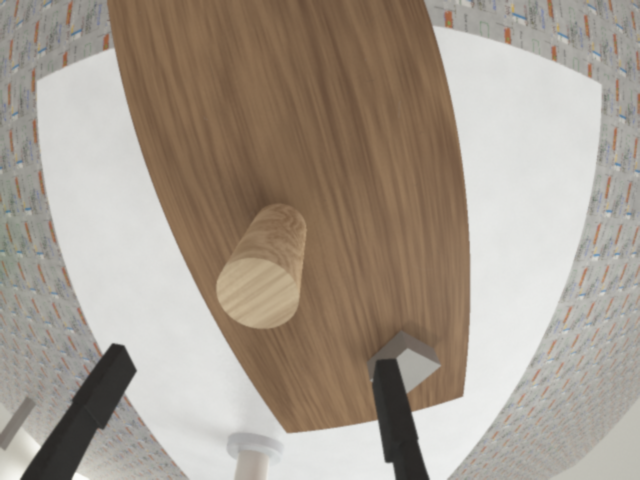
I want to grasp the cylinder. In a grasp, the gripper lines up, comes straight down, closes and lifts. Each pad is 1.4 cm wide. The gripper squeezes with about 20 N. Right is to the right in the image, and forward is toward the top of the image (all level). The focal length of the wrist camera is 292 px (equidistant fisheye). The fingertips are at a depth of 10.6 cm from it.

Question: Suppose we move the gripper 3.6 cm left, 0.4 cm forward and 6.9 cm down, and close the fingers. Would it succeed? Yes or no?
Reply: No
